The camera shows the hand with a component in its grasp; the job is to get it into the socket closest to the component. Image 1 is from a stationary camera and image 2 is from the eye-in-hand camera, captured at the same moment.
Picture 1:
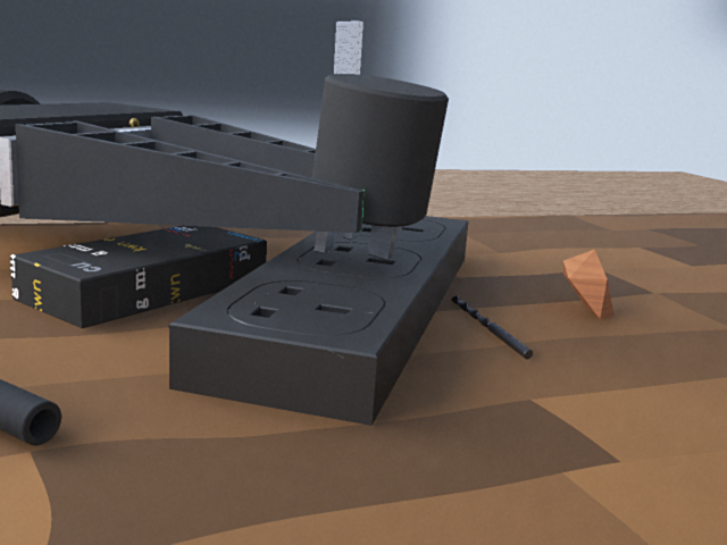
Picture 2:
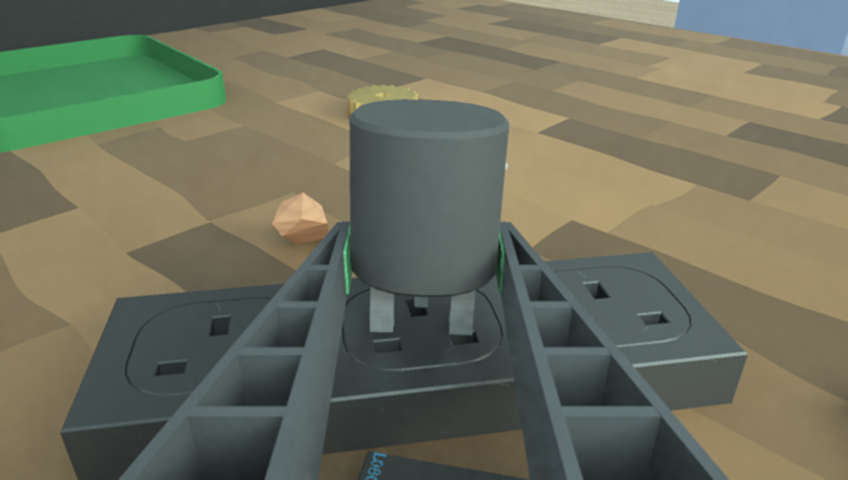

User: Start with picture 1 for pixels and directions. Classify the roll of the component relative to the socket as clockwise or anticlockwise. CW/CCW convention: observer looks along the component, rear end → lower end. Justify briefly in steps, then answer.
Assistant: Across its lower end, its midline runs from [332, 242] to [389, 259]
Matched to the socket, that would run from [330, 243] to [391, 258]
So it's rolled about 10° clockwise
Answer: Clockwise
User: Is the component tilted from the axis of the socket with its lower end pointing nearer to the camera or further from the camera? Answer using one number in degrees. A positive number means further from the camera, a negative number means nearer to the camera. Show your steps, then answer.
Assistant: If it were straight, the component would be seen about 76° from end-on
It's seen about 72° from end-on
Its rear end leans 76 - 72 = 4° nearer to the camera, so its lower end points further from the camera
Answer: 4
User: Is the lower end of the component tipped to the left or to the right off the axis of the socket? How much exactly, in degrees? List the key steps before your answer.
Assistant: Lower end at [360, 250]
50 mm back along its center line: [383, 112]
If it were straight, that would be at [370, 109]
The difference has a component of 13.4 px to the right
At about 2.95 px/mm, that's 13.4 / 2.95 = 4.5 mm
Its rear end leans asin(4.5 / 50) = 5° that way, so its lower end points to the left
Answer: Left, 5°
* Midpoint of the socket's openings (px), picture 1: [360, 258]
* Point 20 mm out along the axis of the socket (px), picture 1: [364, 204]
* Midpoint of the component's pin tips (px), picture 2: [420, 314]
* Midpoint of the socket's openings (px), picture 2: [420, 321]
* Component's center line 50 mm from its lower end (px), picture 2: [428, 148]
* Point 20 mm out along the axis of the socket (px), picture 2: [420, 264]
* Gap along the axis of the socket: 2.9 mm
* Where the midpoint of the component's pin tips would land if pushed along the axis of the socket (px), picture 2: [420, 321]
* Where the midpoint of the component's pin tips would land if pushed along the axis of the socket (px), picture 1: [360, 258]
